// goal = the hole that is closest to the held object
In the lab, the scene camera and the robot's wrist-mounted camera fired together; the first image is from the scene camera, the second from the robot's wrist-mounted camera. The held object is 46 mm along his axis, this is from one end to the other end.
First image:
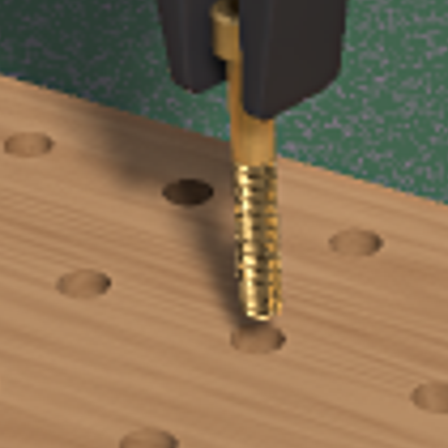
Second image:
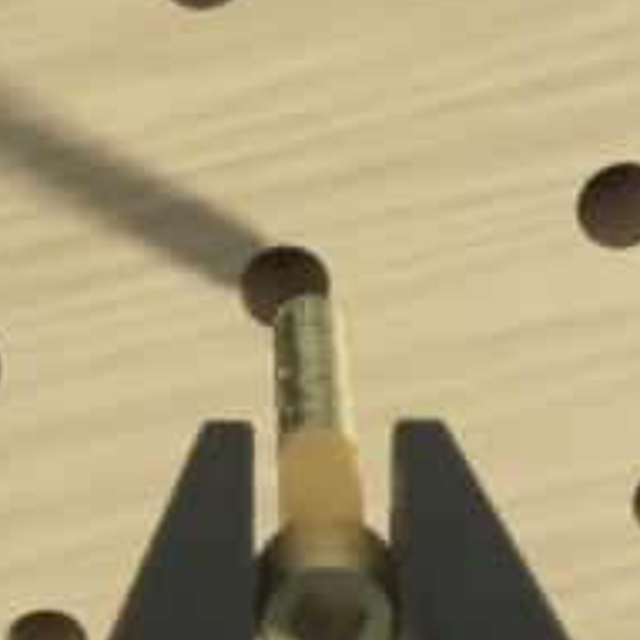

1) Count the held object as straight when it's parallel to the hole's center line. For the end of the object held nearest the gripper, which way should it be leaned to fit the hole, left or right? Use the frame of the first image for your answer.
right
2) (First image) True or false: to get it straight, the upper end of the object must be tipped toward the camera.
True
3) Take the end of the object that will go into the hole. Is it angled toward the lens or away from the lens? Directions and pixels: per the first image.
Toward the lens
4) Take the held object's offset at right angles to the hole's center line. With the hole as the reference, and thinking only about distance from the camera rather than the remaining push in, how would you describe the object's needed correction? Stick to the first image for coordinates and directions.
Further from the camera
